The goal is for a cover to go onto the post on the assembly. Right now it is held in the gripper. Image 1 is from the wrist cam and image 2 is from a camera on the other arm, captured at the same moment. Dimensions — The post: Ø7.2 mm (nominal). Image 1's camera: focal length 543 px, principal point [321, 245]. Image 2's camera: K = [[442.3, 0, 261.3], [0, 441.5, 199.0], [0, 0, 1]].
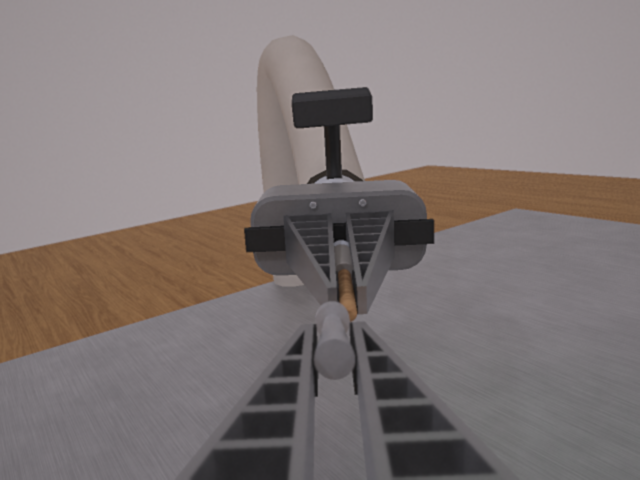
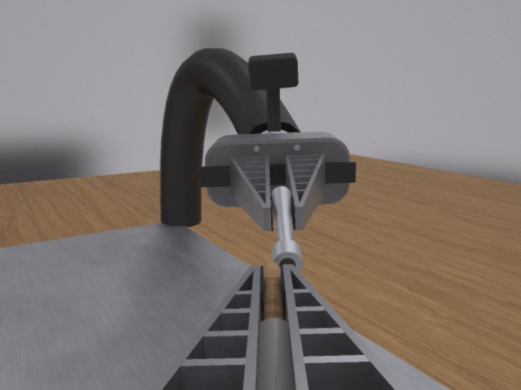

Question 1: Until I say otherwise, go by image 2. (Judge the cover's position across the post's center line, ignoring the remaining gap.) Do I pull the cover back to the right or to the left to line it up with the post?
left

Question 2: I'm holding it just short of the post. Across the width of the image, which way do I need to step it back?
To the left.

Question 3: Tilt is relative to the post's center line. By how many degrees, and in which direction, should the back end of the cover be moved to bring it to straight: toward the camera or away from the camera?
13°, away from the camera

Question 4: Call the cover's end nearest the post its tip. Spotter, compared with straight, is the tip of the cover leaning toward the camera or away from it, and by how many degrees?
Away from the camera, 13°
